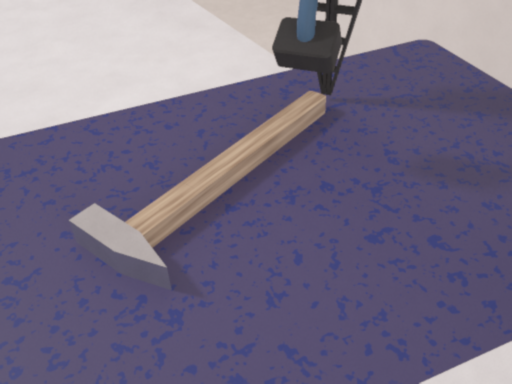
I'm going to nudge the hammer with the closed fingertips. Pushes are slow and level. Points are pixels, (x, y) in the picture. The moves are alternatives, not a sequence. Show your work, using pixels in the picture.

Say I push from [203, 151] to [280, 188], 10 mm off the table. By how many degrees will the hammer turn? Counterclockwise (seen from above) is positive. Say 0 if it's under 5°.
Center of mass: [138, 229]
Looking along the push, its line passes 105 mm left of the center of mass.
Pushing on the left turns it clockwise.
Answer: -31

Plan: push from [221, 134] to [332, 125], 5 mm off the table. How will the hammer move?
Center of mass: [138, 229]
Looking along the push, its line passes 130 mm left of the center of mass.
Pushing on the left turns it clockwise.
Answer: It slides, and turns clockwise by about 15° (seen from above).

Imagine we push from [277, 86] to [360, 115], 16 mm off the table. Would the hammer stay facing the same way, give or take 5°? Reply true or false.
Center of mass: [138, 229]
Looking along the push, its line passes 233 mm left of the center of mass.
Pushing on the left turns it clockwise.
Answer: false

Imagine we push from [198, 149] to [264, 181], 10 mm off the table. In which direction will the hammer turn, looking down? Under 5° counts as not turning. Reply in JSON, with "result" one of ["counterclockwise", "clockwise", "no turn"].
Center of mass: [138, 229]
Looking along the push, its line passes 105 mm left of the center of mass.
Pushing on the left turns it clockwise.
Answer: {"result": "clockwise"}

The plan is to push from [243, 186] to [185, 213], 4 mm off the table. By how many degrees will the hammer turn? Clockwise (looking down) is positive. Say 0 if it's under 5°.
Center of mass: [138, 229]
Looking along the push, its line passes 2 mm right of the center of mass.
The fingertip meets that side 74° from head-on, so it slides along it, and the force ends up right of the center of mass.
That turns it counterclockwise.
Answer: -11

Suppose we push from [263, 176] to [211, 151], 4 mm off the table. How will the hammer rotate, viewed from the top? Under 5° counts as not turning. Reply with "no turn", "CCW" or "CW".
Center of mass: [138, 229]
Looking along the push, its line passes 116 mm right of the center of mass.
Pushing on the right turns it counterclockwise.
Answer: CCW
